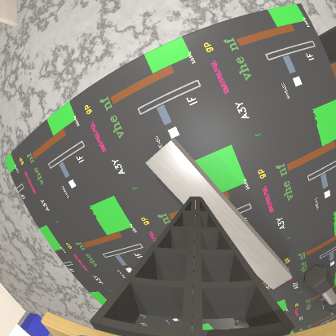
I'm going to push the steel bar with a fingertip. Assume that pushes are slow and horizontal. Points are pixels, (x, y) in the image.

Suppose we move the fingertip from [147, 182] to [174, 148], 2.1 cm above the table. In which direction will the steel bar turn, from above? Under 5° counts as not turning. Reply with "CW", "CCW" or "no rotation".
CW
